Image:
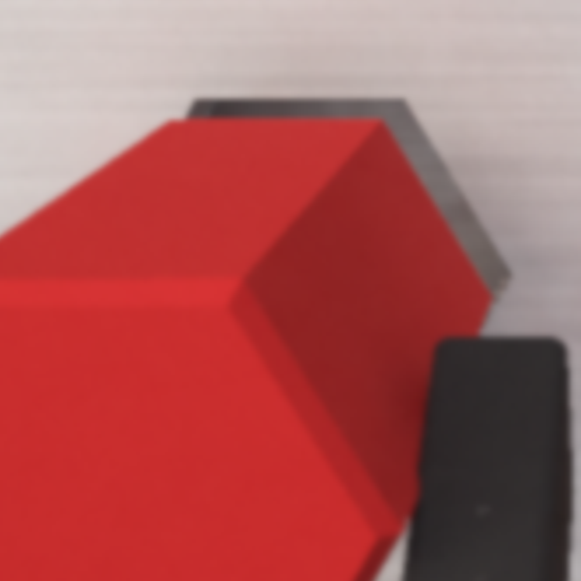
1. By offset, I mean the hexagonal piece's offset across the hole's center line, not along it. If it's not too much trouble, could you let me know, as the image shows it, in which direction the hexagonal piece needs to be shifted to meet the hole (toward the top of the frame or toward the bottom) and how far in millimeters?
Toward the bottom of the frame, 1 mm
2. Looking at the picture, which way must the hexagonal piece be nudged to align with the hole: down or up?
Down
